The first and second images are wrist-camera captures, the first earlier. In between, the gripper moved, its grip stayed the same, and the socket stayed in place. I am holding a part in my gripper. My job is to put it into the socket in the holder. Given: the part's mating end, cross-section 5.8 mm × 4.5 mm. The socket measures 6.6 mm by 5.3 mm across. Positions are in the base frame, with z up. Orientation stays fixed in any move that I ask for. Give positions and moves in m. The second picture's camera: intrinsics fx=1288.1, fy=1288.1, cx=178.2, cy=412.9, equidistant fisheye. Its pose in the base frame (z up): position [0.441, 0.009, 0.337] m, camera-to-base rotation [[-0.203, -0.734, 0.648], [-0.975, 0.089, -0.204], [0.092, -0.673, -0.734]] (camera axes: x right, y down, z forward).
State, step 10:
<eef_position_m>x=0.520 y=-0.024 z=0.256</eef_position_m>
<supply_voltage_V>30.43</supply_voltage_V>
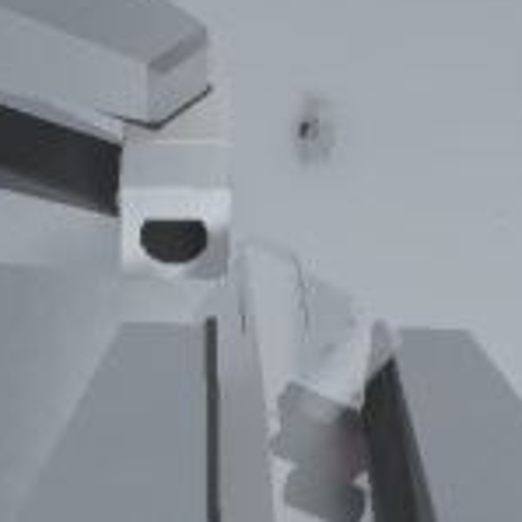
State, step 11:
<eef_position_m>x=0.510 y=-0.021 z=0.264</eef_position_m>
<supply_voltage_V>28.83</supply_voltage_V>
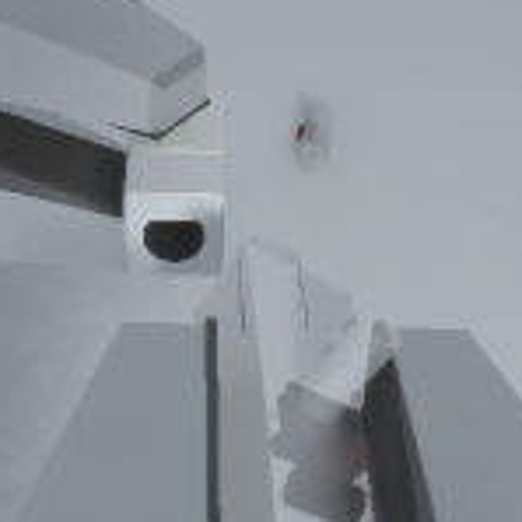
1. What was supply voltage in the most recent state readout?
28.83 V
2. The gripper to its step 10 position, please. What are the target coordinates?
x=0.520 y=-0.024 z=0.256
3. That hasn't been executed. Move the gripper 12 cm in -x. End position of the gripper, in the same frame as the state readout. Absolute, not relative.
x=0.390 y=-0.021 z=0.264
